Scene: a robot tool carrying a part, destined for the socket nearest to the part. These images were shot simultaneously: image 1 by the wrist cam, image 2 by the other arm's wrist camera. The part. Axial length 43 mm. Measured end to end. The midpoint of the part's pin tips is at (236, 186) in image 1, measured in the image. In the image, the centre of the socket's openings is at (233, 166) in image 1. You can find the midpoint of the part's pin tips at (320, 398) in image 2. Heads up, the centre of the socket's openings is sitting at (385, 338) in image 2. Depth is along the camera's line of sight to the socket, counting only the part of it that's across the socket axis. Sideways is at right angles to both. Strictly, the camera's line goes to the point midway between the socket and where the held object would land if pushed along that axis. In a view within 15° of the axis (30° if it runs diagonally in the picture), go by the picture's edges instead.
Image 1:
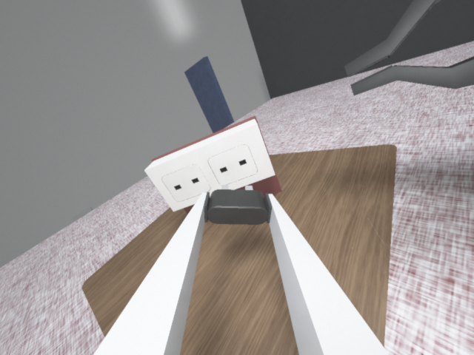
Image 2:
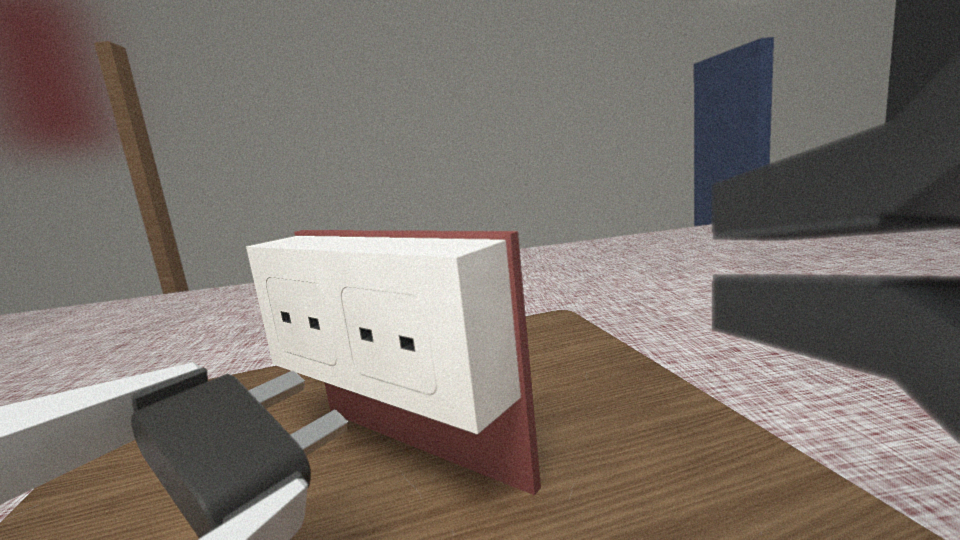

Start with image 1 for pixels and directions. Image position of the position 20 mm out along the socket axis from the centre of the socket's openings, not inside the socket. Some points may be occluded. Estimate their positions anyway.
(233, 174)
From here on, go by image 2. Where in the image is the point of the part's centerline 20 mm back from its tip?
(259, 430)
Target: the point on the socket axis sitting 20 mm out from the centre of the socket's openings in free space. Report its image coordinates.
(340, 360)
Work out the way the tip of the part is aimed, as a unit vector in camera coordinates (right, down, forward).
[0.60, -0.25, 0.76]
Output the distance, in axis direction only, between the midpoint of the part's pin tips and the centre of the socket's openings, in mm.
29.8
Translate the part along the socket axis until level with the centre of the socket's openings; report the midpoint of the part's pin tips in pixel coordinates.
(389, 361)
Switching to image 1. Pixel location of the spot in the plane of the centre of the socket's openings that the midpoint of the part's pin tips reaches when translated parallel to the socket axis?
(236, 173)
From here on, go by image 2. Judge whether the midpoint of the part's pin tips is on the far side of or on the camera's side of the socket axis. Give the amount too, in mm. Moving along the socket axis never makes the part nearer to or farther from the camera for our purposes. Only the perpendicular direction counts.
3.8 mm to the far side
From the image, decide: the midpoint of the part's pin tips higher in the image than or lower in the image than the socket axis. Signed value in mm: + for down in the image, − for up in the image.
8.1
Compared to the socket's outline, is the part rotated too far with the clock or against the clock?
with
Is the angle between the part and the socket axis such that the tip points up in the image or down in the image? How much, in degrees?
0 deg
